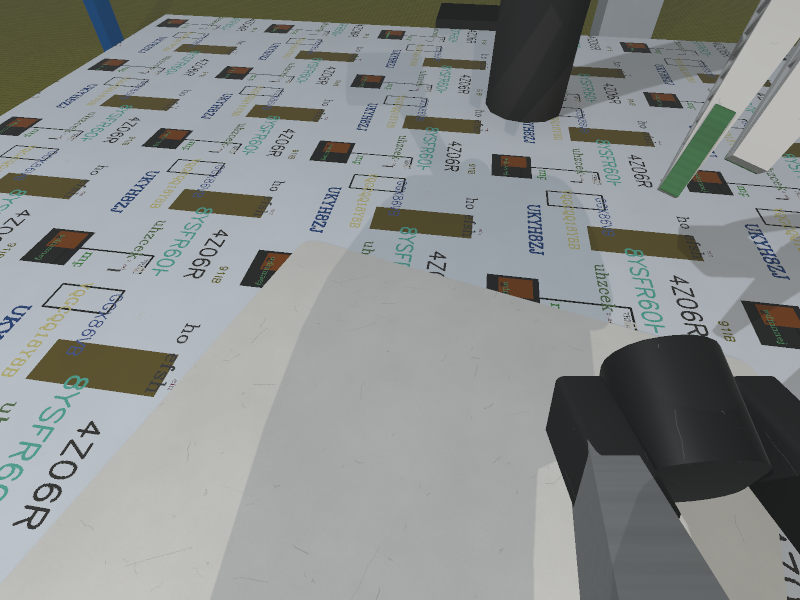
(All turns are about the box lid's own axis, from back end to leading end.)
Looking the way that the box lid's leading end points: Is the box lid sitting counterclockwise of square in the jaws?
yes
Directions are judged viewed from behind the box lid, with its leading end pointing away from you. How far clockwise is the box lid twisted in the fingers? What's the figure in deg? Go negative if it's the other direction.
-15
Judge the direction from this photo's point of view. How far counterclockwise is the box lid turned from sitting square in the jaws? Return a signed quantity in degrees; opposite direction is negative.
15
